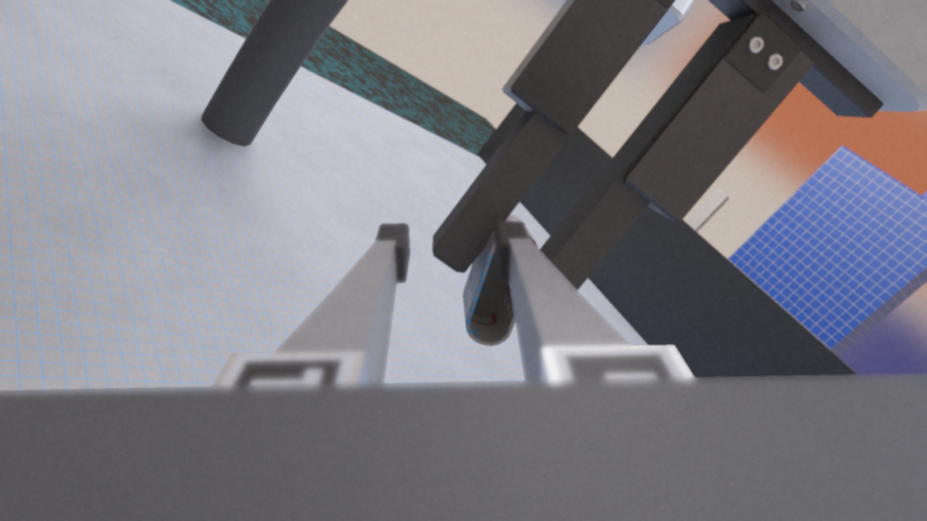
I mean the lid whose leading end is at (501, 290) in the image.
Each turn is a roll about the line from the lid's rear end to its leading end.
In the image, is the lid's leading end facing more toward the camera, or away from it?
Toward
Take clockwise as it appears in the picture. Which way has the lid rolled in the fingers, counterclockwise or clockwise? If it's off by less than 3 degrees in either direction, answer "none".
Counterclockwise
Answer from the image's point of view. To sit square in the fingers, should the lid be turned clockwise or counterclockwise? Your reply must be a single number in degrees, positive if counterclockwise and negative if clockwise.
-19
